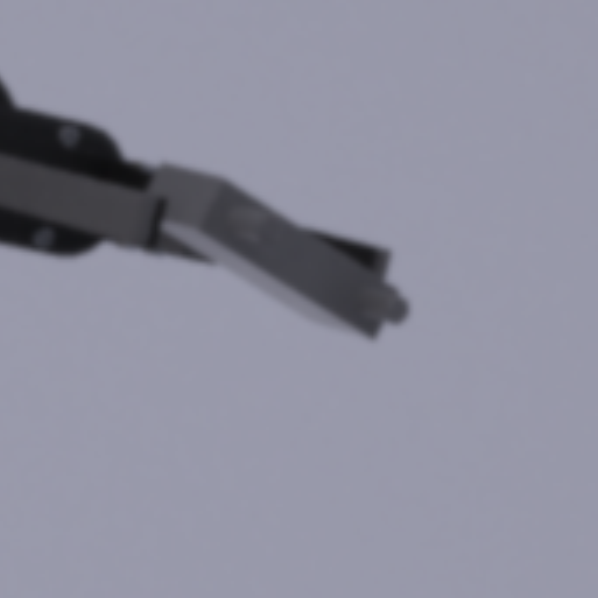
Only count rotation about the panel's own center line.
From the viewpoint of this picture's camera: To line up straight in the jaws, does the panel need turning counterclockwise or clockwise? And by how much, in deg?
Counterclockwise, 16°
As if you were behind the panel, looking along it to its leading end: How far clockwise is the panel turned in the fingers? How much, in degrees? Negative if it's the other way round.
-16
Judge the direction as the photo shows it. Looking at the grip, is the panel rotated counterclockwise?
No
